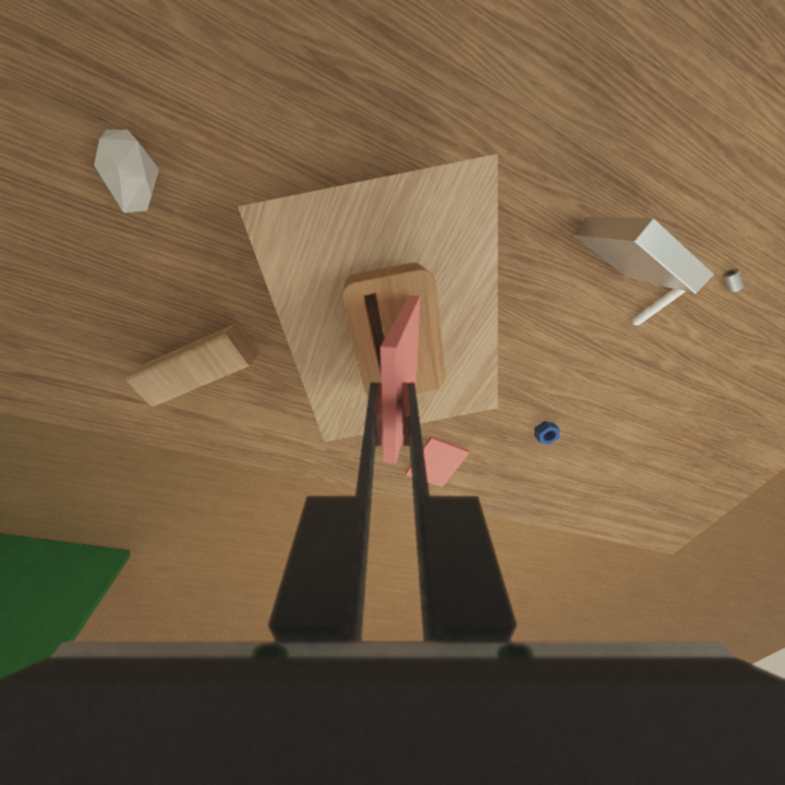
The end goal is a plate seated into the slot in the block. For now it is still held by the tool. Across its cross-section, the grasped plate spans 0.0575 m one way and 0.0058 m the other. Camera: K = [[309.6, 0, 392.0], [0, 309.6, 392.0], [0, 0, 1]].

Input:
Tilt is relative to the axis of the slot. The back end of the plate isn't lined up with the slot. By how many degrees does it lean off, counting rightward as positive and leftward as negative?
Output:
-17°
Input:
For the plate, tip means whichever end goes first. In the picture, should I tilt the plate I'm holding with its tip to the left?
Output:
Yes
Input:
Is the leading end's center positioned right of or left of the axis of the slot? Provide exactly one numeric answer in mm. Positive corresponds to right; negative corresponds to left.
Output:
18.4
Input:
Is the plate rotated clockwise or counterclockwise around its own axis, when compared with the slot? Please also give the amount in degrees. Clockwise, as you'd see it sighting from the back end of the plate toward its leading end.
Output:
clockwise, 10 degrees
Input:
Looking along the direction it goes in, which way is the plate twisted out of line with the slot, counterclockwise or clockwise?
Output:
It's twisted 10° clockwise out of line.
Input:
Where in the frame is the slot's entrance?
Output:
[379, 344]
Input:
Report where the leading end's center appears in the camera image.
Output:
[413, 345]
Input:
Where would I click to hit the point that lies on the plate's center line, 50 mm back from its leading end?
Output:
[396, 391]
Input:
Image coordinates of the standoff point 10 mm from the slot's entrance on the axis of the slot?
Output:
[380, 351]
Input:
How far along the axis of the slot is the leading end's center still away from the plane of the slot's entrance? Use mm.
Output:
3.4 mm
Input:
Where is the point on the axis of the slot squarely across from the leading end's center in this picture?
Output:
[380, 346]
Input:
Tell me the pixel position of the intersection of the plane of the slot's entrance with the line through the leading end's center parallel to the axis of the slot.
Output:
[412, 343]
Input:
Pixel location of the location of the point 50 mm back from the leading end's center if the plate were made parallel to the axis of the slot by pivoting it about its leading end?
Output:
[429, 387]
